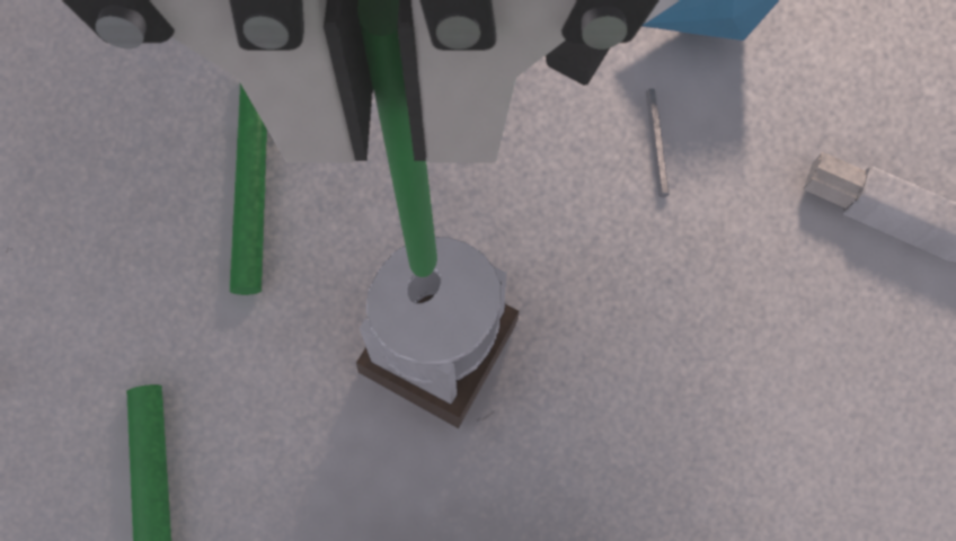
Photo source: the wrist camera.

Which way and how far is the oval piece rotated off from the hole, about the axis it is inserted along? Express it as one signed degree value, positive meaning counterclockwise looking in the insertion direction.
+28°
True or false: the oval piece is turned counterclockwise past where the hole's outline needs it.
True
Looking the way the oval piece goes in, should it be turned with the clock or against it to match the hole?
With it
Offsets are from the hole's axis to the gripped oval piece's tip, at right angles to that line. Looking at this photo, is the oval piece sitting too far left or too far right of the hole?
It's sitting too far right.
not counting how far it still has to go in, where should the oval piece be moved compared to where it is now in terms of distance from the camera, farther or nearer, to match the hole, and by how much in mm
farther, 3.2 mm
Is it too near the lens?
Yes
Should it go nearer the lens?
No
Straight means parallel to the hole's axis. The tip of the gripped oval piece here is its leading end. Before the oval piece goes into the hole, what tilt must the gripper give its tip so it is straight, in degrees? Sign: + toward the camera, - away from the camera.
+3°
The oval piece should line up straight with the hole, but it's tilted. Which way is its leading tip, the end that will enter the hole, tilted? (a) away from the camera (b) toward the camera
a
